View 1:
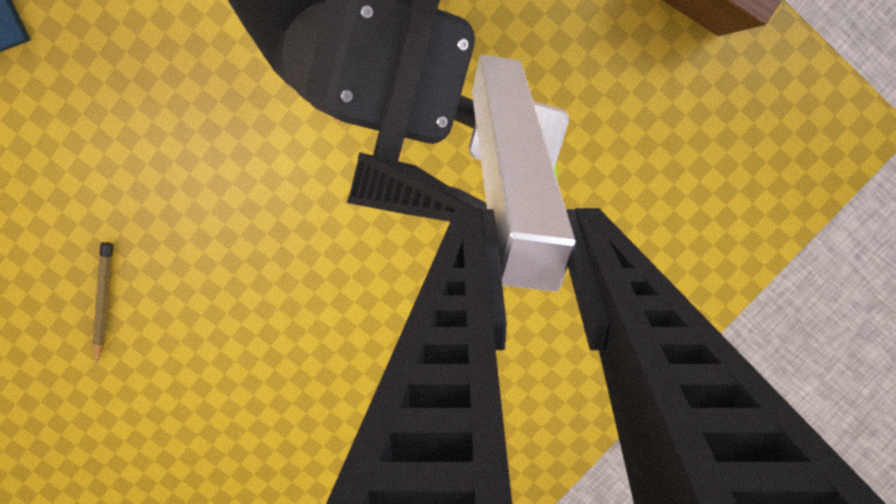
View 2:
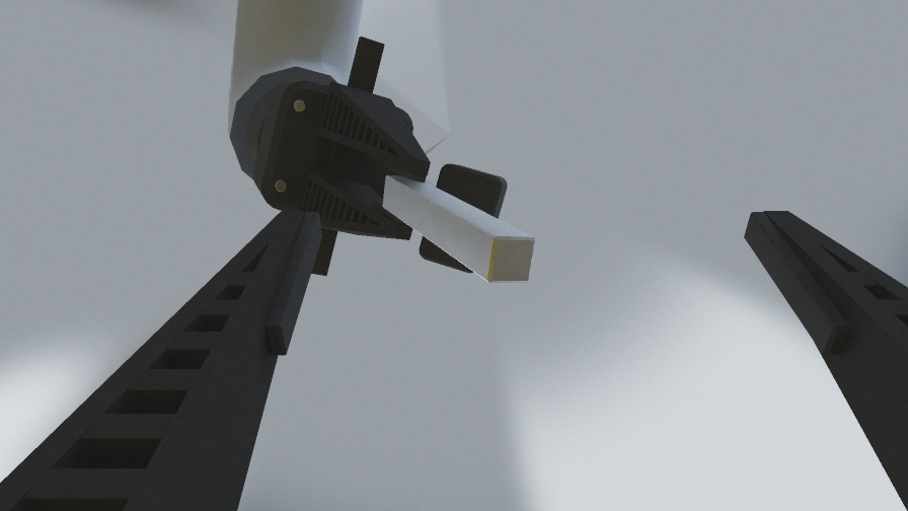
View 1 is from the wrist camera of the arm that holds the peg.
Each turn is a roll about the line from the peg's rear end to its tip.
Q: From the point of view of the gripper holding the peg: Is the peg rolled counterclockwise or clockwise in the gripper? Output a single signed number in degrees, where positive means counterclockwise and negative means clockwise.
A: -10

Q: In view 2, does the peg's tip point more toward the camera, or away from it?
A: Toward
